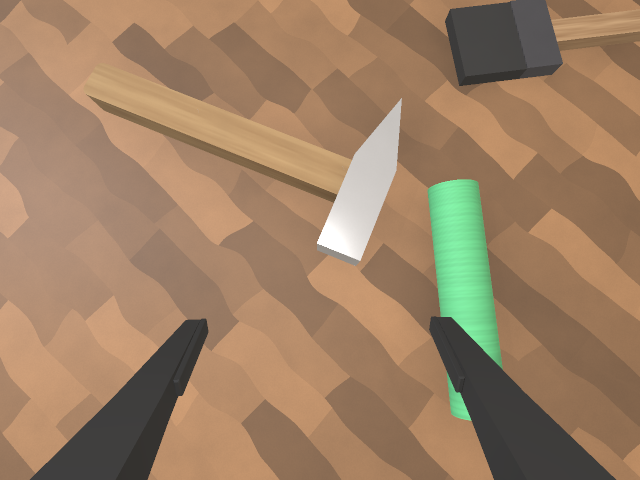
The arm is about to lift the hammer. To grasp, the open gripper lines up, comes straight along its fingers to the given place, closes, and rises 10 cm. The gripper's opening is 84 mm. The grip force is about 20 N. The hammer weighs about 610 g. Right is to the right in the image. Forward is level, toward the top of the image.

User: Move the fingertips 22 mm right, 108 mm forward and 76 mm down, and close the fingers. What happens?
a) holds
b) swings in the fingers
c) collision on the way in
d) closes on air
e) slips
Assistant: d
